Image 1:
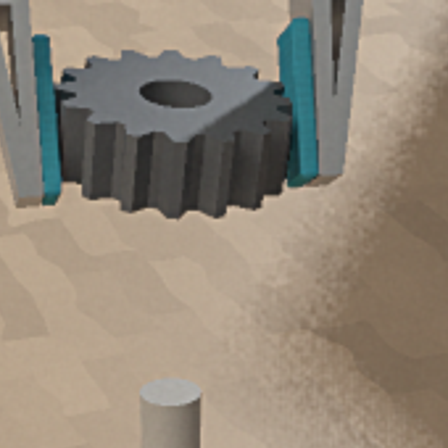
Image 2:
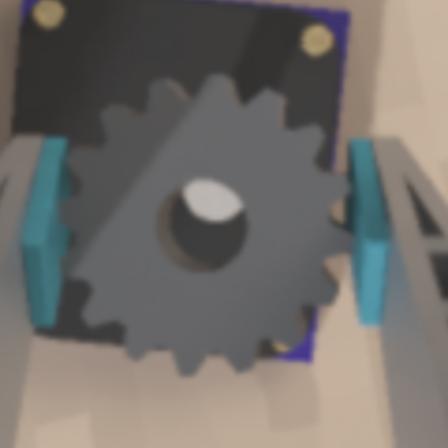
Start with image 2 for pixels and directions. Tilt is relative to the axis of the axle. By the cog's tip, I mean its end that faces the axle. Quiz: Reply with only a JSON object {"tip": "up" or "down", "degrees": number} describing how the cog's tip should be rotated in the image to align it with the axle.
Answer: {"tip": "up", "degrees": 3}
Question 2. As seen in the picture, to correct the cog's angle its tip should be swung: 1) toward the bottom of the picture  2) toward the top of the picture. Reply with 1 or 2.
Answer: 2
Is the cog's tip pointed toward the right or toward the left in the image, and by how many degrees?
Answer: Toward the right, 5°
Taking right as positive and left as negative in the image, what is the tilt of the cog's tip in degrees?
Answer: 5°
